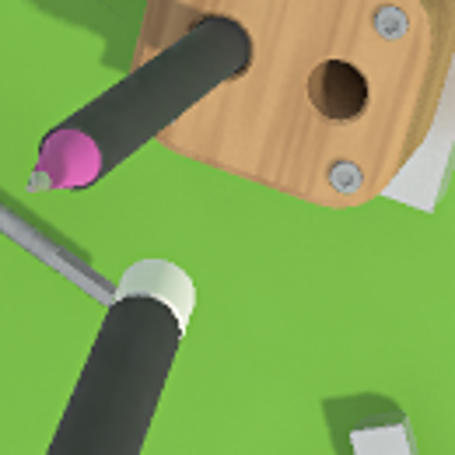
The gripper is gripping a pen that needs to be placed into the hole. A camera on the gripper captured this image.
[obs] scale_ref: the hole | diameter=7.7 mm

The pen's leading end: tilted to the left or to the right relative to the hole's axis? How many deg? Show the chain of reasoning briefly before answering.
Leading end at x=158, y=288
30 mm back along its center line: x=105, y=424
If it were straight, that would be at x=60, y=386
The difference has a component of 38.0 px to the right
At about 11.59 px/mm, that's 38.0 / 11.59 = 3.3 mm
Its rear end leans asin(3.3 / 30) = 6° that way, so its leading end points to the left
Answer: Left, 6 deg
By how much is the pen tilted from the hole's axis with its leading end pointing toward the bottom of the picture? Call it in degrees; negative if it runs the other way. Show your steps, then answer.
Leading end at x=158, y=288
30 mm back along its center line: x=105, y=424
If it were straight, that would be at x=60, y=386
The difference has a component of 39.1 px toward the bottom of the picture
At about 11.2 px/mm, that's 39.1 / 11.2 = 3.5 mm
Its rear end leans asin(3.5 / 30) = 7° that way, so its leading end points toward the top of the picture
Answer: -7
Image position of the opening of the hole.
x=336, y=90
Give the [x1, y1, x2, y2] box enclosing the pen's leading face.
[132, 264, 185, 313]
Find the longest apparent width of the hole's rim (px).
63 px
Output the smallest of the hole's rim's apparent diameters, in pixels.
57 px
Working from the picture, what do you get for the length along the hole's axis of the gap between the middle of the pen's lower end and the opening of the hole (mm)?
89.6 mm
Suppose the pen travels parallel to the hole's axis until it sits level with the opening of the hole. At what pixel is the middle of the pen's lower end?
x=356, y=93
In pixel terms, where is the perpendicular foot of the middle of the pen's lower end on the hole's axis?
x=132, y=286
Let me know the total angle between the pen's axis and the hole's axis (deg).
9 deg
